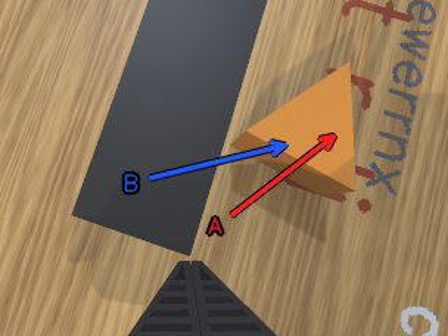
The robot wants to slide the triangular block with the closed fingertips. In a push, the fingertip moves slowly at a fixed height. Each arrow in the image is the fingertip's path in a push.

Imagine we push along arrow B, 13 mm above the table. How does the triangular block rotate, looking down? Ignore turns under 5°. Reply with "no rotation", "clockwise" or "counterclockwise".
clockwise
